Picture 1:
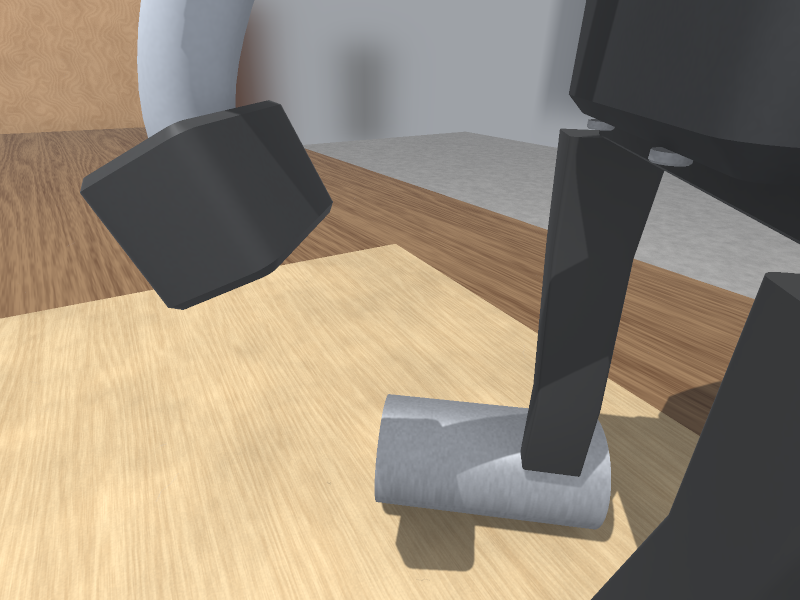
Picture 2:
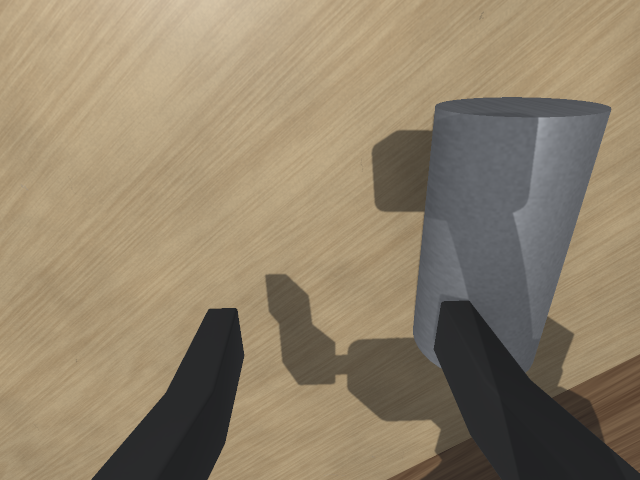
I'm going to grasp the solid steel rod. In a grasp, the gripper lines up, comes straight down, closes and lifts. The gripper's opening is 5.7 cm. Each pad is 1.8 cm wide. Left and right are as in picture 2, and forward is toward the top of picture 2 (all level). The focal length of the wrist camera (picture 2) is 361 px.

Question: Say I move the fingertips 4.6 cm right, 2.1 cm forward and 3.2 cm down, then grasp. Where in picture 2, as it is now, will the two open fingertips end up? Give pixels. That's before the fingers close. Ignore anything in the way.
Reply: (385, 220) and (548, 216)

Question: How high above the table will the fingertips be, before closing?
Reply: 0.5 cm

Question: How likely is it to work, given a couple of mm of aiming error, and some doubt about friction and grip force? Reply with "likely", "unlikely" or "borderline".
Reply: likely

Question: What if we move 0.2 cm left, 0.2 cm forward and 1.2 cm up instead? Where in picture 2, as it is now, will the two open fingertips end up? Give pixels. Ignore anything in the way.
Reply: (223, 357) and (444, 350)

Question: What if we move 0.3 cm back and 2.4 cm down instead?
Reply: (253, 295) and (414, 290)
